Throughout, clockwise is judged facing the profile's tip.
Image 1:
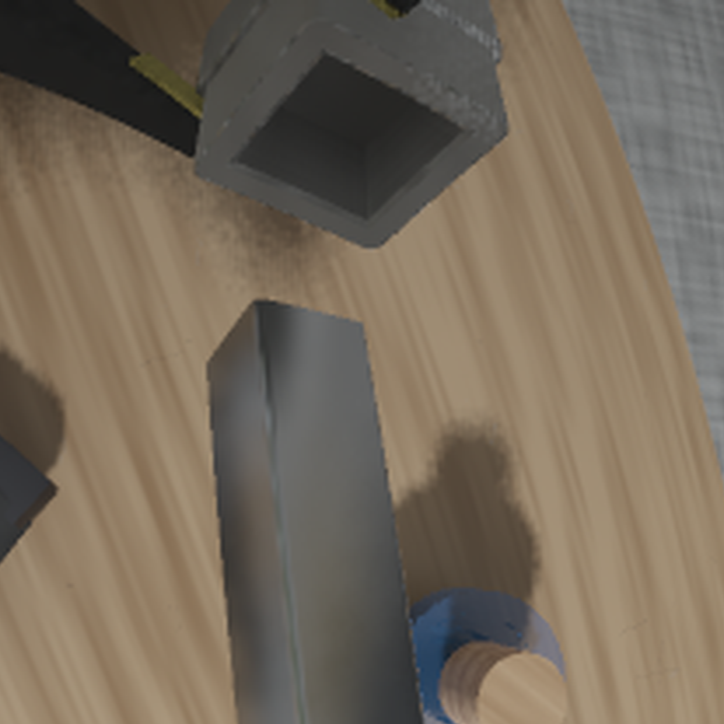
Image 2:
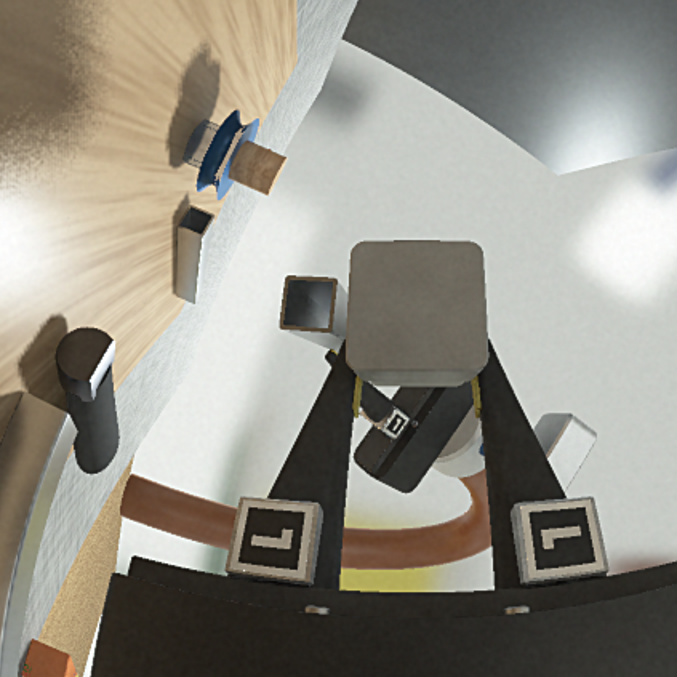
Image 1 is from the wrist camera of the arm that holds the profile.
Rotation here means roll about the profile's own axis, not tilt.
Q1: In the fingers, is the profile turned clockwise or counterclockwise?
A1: counterclockwise

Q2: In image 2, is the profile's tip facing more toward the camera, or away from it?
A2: toward

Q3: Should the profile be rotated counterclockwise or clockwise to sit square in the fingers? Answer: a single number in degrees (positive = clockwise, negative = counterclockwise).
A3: 31
